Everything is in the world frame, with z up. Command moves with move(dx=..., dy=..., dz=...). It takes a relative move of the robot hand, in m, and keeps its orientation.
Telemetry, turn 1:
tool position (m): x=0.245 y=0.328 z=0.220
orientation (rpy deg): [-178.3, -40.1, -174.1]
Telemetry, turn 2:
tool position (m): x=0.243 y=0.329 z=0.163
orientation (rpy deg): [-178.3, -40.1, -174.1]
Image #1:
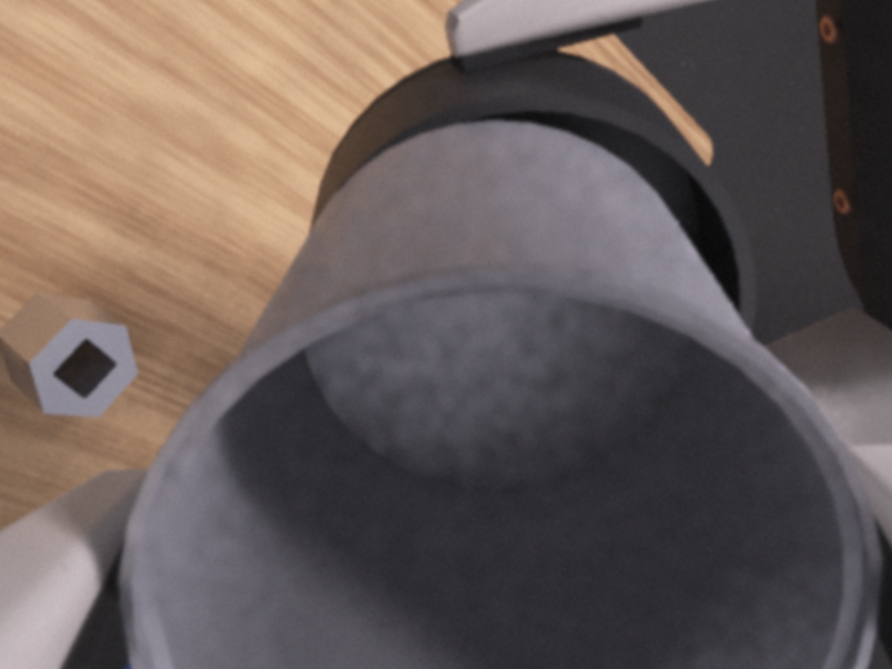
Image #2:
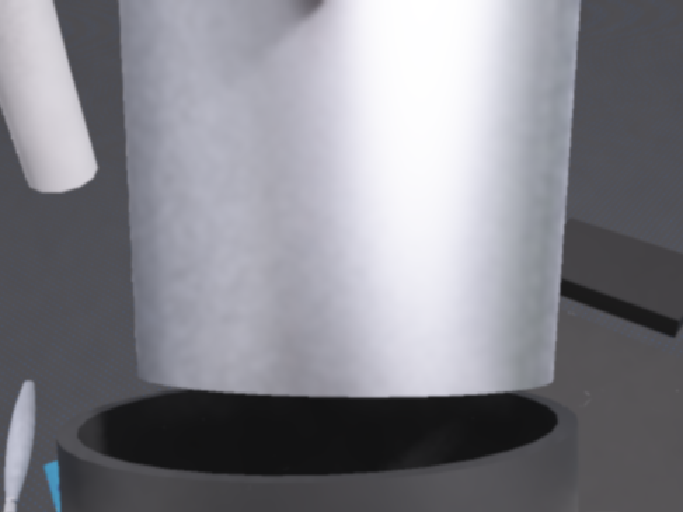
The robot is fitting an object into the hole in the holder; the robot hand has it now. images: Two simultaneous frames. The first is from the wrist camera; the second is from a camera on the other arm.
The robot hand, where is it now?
x=0.243 y=0.329 z=0.163
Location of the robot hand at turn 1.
x=0.245 y=0.328 z=0.220
